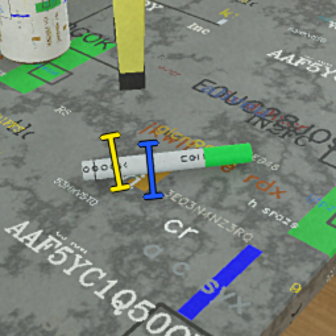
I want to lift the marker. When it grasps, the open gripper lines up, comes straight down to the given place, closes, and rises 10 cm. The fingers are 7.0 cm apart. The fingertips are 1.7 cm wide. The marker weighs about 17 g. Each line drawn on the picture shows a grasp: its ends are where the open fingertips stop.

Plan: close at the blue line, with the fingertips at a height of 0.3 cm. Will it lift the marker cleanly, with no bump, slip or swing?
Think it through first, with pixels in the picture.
Open fingertips: (148, 143) and (153, 196)
Way in: clear.
The fingers overlap it by 1.3 cm from their tips.
Width at the pads: 1.6 cm
Once gripped, the pads press on it head-on.
Weight: about 17 g
Center of mass: (167, 161), 1.5 cm horizontally from the middle of where it's gripped
The pads can hold that.
Answer: Yes.
